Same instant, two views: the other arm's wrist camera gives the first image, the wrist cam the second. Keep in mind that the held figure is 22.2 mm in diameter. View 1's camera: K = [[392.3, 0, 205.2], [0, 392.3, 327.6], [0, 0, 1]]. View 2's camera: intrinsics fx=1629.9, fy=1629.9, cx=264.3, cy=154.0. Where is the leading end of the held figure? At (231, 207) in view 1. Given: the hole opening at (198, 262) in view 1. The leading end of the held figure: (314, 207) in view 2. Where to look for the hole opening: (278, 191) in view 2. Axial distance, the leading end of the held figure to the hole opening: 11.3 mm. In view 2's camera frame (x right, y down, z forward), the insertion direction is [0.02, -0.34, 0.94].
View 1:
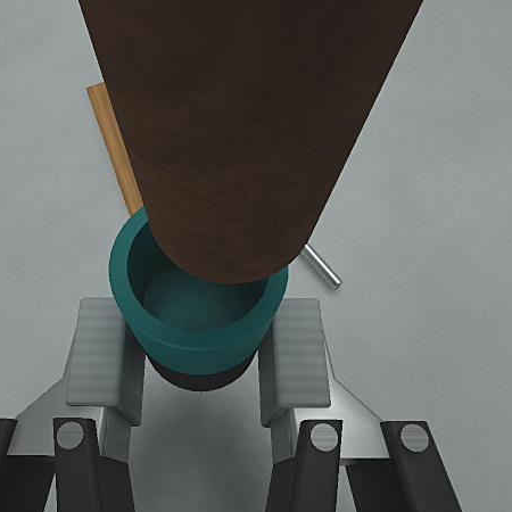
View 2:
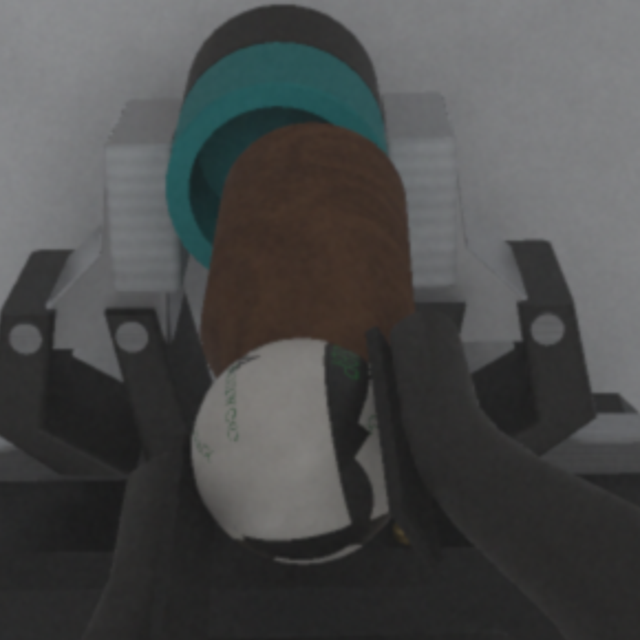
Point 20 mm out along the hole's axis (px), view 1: (196, 177)
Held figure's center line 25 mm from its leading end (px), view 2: (309, 307)
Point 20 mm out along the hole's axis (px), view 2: (275, 254)
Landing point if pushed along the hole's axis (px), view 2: (313, 173)
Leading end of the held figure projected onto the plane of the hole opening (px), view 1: (227, 250)
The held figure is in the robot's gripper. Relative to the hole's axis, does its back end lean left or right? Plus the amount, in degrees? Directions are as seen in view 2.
1° left
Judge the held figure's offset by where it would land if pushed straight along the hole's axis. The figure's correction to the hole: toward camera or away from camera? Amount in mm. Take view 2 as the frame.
Away from camera, 2.5 mm.
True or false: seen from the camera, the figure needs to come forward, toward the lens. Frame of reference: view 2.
False
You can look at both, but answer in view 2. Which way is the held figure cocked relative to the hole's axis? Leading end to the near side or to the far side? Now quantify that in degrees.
3° to the near side
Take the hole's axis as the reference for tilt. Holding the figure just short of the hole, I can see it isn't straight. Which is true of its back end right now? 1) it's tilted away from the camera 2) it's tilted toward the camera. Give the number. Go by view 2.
1
